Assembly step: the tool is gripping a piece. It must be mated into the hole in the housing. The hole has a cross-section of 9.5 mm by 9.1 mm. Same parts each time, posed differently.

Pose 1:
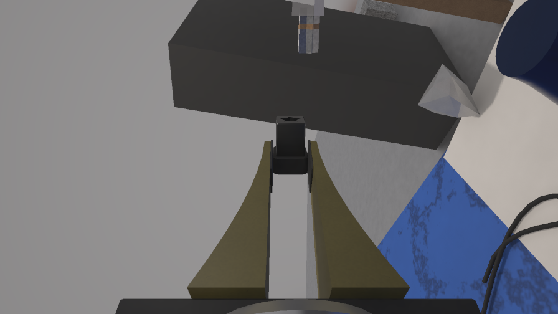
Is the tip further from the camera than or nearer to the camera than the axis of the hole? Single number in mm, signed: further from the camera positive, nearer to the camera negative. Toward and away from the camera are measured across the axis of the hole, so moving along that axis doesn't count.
4
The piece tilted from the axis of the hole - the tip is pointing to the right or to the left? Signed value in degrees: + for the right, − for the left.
0
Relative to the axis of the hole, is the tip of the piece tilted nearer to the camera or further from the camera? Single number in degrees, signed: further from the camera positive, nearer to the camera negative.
2

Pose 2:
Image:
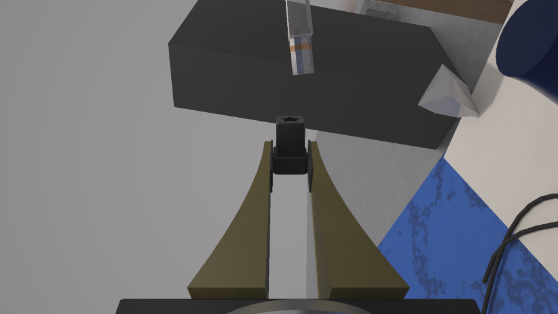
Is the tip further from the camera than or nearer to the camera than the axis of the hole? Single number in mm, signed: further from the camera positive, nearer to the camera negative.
-4
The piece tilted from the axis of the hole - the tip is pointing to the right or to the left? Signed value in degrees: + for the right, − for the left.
7
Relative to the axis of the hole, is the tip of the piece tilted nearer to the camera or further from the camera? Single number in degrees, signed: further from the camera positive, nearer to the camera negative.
-8

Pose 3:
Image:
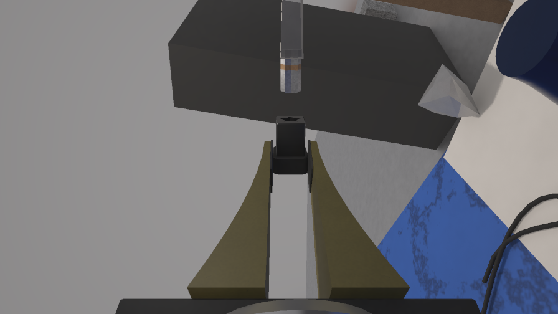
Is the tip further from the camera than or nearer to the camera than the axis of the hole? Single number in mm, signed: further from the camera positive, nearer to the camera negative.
0
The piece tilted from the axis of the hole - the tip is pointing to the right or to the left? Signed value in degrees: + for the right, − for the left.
0
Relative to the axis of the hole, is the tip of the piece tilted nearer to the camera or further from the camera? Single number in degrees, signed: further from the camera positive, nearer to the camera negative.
0

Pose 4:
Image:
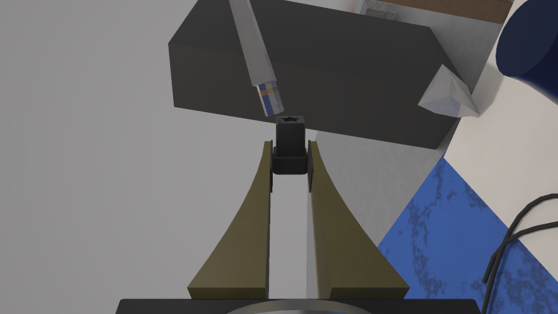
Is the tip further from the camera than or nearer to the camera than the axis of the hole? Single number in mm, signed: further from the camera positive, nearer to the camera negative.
3
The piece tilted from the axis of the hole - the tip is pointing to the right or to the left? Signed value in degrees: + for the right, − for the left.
17
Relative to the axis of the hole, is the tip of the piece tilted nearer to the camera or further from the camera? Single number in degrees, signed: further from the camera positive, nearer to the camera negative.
-11

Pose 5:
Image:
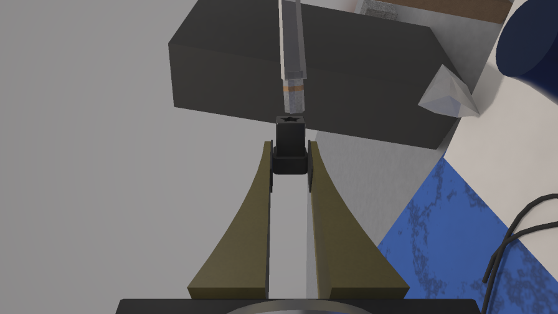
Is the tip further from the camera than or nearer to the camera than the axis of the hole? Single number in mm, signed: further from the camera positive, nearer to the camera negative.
-1
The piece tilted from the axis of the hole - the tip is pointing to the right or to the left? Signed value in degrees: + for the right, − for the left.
4
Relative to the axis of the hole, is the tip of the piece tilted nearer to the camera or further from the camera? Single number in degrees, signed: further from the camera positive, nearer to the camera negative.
-4

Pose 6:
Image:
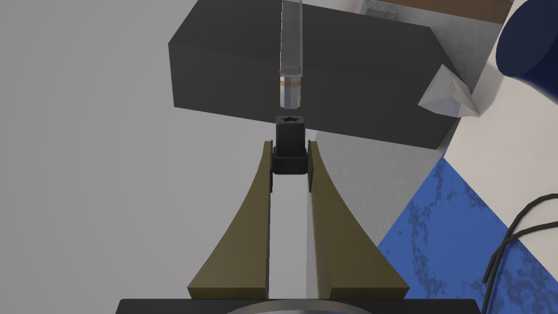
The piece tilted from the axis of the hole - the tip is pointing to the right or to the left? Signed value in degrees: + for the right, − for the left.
0
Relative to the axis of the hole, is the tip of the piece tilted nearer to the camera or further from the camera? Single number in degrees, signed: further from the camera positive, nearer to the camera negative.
0

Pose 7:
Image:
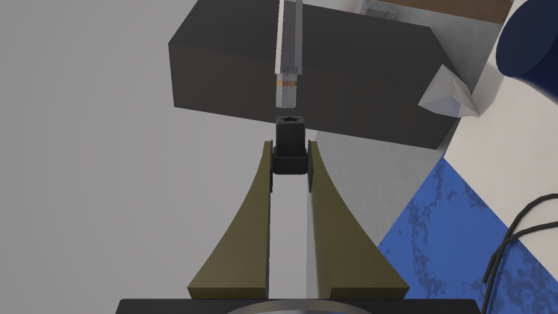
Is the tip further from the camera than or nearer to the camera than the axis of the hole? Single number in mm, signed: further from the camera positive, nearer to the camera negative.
0
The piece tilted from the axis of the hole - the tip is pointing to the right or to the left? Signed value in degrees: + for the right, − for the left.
-2
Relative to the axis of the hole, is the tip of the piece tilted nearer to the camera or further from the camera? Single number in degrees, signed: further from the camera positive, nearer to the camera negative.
-8

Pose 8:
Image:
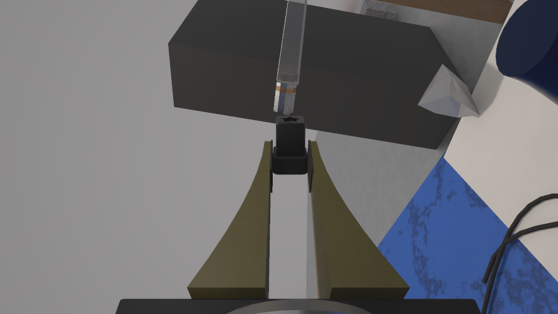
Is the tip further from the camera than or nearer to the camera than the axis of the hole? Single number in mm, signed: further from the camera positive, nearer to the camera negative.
1
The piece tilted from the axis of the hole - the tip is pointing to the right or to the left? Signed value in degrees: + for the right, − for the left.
-7
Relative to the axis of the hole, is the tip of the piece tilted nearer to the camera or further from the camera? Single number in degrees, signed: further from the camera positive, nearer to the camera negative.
0
